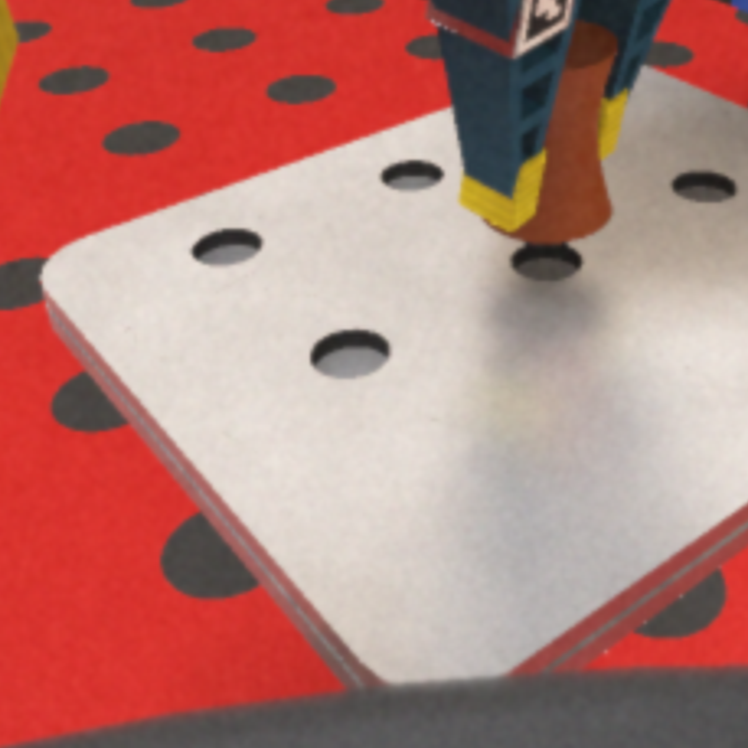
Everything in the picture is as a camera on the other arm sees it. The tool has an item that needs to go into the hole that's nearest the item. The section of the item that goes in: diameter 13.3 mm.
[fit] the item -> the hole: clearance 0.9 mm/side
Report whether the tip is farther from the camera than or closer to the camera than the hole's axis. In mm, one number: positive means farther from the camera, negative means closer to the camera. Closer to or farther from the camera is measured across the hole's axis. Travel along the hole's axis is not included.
+0.1

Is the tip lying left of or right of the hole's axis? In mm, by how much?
Left, 0.2 mm

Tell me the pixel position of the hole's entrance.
x=546, y=260

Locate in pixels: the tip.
x=545, y=231

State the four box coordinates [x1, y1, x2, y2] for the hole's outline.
[510, 241, 582, 281]

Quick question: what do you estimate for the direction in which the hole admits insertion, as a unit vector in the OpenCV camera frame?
[0.01, 0.90, 0.43]

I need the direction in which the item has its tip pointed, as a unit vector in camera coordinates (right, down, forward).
[0.01, 0.90, 0.43]

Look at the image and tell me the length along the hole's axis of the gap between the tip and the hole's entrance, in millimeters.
7.1 mm

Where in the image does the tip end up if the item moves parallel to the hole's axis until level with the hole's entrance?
x=545, y=260

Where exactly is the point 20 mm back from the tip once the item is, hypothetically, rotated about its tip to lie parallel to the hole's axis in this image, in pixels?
x=545, y=146
